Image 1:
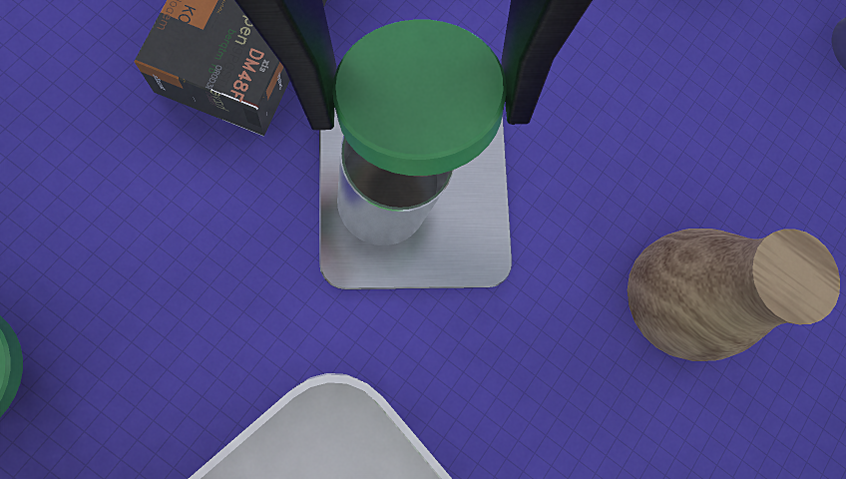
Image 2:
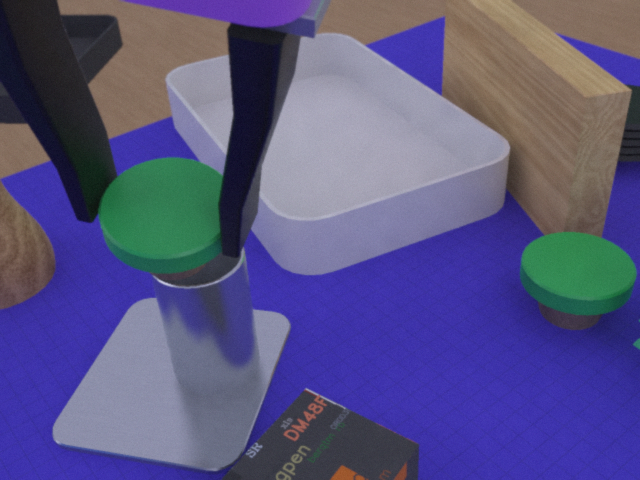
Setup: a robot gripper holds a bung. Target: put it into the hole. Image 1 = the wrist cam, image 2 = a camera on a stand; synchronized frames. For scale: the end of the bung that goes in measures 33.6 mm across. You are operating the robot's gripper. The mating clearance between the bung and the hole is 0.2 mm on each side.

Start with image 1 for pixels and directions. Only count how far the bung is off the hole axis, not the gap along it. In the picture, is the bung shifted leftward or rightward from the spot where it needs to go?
It's shifted rightward.

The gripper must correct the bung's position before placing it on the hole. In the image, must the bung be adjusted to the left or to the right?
To the left

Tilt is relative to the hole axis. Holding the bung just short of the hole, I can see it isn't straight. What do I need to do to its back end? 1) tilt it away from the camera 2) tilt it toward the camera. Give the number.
2

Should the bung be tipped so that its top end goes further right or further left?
right

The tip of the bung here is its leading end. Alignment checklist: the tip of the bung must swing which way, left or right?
left

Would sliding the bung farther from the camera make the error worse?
Yes

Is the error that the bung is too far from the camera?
Yes

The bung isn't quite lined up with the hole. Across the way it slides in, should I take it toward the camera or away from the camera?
toward
